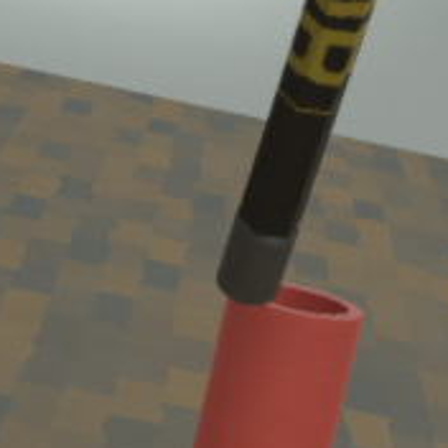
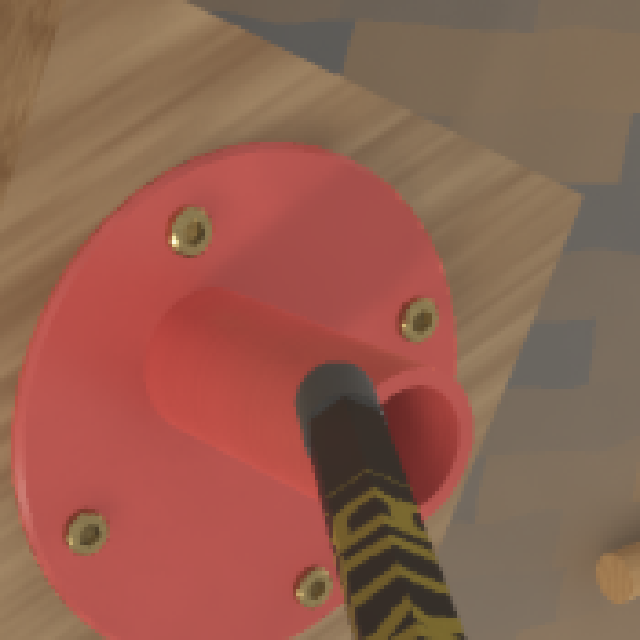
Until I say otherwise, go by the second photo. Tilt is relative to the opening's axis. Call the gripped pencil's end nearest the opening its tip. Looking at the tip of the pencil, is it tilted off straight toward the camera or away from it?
Away

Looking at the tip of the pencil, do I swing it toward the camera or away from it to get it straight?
Toward

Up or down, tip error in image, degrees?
Up 14°

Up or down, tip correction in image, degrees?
Down 14°

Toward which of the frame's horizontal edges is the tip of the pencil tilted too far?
Toward the top edge

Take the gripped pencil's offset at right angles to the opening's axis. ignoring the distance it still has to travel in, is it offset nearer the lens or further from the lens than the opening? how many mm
nearer the lens, 16.1 mm

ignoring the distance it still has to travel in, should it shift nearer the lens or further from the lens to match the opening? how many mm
further from the lens, 16.1 mm

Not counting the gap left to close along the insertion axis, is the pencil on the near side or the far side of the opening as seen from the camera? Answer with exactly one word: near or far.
near

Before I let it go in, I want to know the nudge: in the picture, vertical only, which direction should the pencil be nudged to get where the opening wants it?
Down

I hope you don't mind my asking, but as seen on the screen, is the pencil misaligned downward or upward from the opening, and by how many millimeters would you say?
Upward, 2.2 mm

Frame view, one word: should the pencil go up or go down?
down
